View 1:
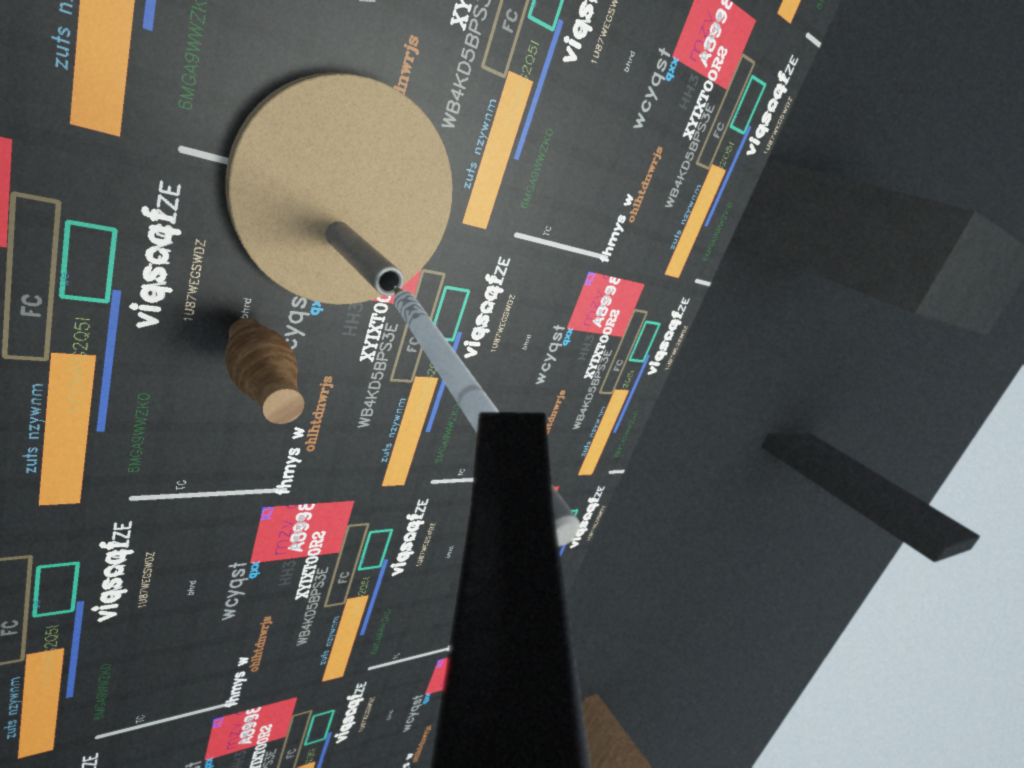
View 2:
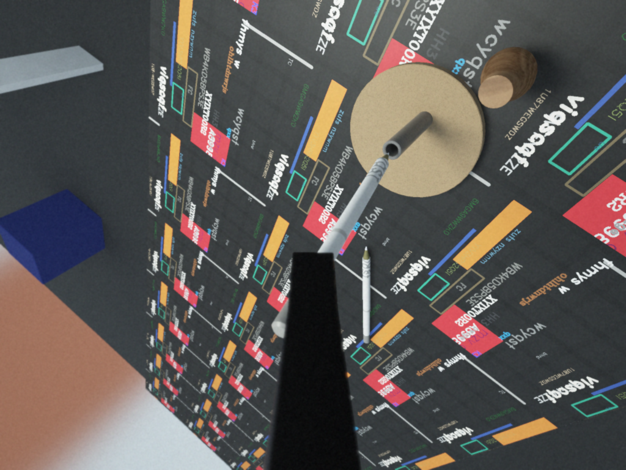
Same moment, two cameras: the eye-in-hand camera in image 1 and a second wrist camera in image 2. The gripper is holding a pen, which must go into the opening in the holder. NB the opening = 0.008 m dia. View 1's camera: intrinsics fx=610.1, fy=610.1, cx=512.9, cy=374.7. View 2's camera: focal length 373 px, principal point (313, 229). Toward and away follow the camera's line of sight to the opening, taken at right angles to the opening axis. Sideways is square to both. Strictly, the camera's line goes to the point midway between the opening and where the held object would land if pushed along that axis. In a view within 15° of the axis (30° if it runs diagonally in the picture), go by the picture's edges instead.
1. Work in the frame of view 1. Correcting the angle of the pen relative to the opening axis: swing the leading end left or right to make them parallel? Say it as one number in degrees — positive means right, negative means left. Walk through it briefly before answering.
Leading end at (394, 286)
50 mm back along its center line: (434, 345)
If it were straight, that would be at (456, 344)
The difference has a component of 21.9 px left
At about 3.06 px/mm, that's 21.9 / 3.06 = 7.2 mm
Its tail end leans asin(7.2 / 50) = 8° that way, so its leading end points right
Answer: -8
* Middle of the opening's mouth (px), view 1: (389, 281)
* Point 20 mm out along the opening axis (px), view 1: (411, 301)
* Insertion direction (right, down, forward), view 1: [-0.52, -0.46, 0.72]
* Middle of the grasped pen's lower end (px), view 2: (388, 153)
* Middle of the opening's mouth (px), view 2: (391, 150)
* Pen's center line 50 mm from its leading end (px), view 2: (362, 196)
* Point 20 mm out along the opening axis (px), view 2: (377, 163)
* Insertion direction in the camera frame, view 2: [0.53, -0.50, 0.69]
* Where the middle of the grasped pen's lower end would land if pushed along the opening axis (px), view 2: (391, 150)
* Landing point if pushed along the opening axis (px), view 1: (389, 282)
